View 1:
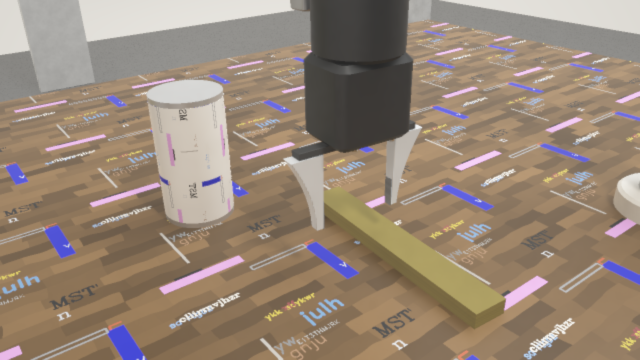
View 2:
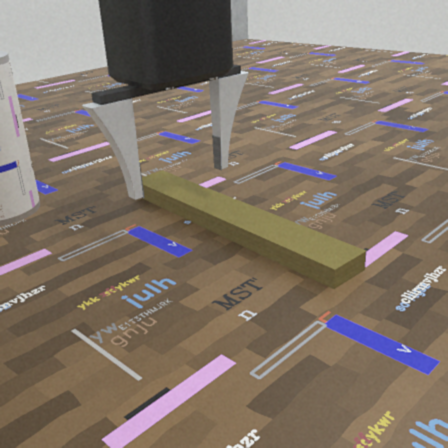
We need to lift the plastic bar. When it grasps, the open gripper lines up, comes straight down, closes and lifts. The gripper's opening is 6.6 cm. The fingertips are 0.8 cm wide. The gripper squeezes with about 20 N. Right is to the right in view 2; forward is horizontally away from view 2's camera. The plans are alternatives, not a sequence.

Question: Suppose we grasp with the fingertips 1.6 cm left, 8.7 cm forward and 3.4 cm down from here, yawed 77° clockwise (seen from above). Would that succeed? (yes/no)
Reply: no

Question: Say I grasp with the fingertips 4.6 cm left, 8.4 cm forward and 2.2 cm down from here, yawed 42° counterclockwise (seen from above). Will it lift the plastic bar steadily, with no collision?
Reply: No.

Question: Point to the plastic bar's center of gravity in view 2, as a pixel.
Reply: (231, 218)

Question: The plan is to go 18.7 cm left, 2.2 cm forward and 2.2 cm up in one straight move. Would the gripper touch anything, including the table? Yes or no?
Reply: Yes

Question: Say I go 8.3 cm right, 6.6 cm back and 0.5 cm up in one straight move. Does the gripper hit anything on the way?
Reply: No.

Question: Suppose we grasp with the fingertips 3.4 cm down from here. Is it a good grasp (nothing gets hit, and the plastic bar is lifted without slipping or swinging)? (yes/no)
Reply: no

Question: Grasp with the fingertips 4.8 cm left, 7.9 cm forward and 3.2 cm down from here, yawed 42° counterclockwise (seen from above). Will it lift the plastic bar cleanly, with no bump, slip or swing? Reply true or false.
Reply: false

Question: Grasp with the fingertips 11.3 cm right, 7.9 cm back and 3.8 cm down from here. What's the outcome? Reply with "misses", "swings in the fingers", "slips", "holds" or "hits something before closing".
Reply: misses

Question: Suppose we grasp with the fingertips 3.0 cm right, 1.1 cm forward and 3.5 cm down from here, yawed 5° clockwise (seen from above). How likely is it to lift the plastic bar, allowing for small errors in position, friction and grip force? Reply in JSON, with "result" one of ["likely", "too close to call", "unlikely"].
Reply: {"result": "likely"}

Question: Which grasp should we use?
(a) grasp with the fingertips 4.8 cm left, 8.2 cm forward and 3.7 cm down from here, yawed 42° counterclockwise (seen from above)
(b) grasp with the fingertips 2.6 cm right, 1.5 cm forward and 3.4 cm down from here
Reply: (b)
